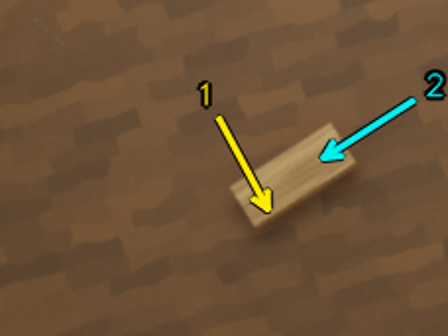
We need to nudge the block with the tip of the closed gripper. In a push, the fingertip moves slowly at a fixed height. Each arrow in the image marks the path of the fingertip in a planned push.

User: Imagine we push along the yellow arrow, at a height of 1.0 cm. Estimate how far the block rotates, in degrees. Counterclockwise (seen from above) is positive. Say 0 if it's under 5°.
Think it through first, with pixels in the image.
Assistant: The push goes from (219, 118) to (267, 209).
In the image, it goes mostly down.
The center of mass is at (294, 176).
The push's line passes left of the center of mass.
Pushing down, left of the center of mass, turns it counterclockwise.
Answer: 39
